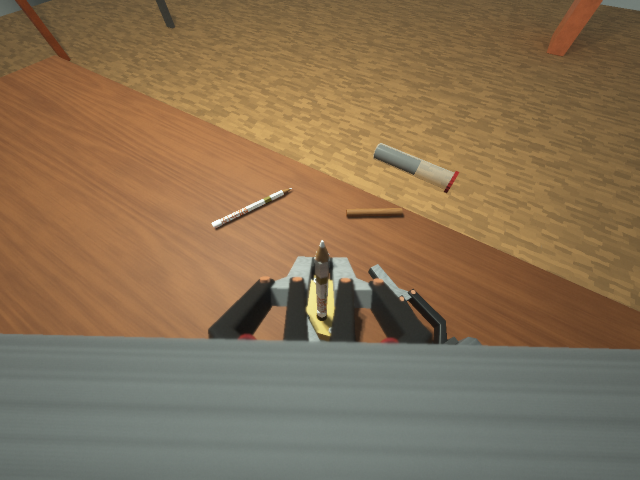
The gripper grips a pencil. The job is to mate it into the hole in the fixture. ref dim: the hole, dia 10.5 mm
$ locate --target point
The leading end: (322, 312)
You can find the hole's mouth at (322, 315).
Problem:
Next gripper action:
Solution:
It's lined up and straight, so guide it straight in.
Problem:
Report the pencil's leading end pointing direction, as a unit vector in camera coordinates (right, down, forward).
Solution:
[0.01, 0.52, 0.85]
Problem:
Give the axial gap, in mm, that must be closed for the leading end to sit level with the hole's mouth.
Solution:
Hard to tell from nearly end-on: about 0 to 18 mm. A side view would settle it.
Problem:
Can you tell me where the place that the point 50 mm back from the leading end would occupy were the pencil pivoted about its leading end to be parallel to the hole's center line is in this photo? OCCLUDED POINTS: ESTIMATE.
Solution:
(322, 295)
